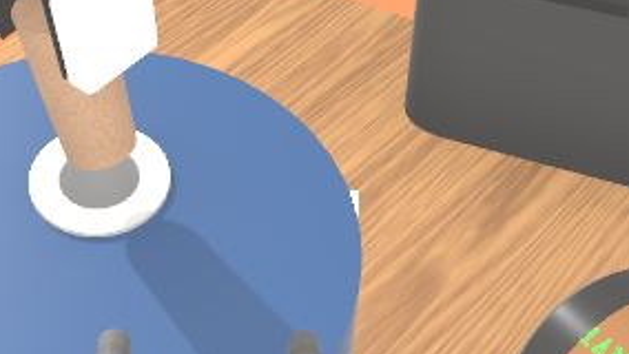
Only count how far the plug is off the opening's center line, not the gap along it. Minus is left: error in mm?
1.3 mm
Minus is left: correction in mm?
-1.3 mm
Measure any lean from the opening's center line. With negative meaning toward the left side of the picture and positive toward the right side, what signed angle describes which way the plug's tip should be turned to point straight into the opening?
-7°
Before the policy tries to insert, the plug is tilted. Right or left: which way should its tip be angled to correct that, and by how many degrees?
Left, 7 degrees
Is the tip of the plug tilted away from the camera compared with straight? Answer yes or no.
no
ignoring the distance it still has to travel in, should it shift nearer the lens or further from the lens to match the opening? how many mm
further from the lens, 1.8 mm
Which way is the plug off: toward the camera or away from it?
Toward the camera, 1.8 mm.
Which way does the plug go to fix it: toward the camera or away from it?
Away from the camera, 1.8 mm.
